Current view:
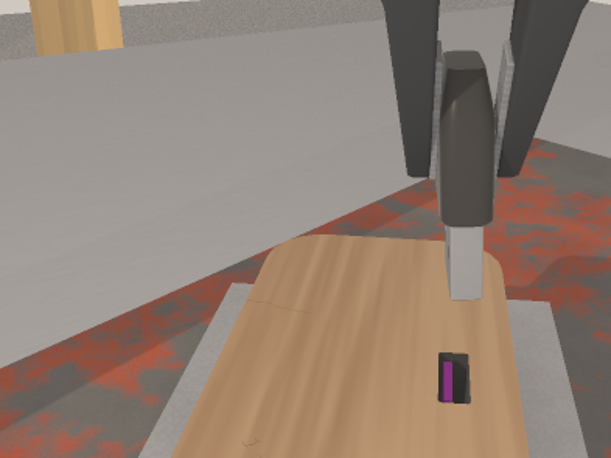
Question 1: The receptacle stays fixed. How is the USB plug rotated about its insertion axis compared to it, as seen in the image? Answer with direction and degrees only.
counterclockwise 3.6 degrees

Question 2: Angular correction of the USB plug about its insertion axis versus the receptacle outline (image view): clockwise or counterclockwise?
clockwise

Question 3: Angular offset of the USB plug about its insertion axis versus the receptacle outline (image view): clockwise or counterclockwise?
counterclockwise

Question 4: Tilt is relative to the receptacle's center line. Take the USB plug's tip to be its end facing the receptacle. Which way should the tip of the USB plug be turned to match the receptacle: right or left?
Left

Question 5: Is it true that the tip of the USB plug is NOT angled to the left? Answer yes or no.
yes

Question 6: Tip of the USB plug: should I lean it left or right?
Left.

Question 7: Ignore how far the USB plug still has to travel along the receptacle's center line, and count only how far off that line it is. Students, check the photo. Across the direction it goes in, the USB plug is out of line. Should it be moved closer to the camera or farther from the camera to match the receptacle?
Farther

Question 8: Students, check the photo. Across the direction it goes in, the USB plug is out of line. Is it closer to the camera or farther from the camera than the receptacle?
Closer

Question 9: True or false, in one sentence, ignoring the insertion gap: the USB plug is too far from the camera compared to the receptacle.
False, it is not too far from the camera.
